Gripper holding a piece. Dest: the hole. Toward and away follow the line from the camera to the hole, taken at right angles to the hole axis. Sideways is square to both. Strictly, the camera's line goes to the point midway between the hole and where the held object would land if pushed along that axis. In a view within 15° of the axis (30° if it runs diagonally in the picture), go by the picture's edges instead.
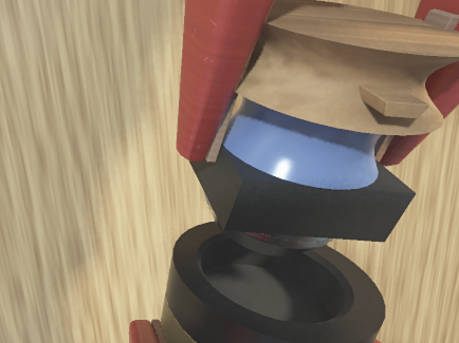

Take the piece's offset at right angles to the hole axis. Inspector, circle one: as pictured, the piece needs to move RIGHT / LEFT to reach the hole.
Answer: Right
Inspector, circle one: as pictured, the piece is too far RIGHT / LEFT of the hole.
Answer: Left
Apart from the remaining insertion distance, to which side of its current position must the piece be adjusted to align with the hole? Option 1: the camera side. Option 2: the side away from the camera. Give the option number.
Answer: 1
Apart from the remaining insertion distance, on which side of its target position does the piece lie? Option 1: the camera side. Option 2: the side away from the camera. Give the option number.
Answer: 2
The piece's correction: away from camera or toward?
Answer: Toward the camera.
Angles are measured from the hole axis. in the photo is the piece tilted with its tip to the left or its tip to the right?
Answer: left
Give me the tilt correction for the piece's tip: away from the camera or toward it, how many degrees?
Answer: Toward the camera, 4°
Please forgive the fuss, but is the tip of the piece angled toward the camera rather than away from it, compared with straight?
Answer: No
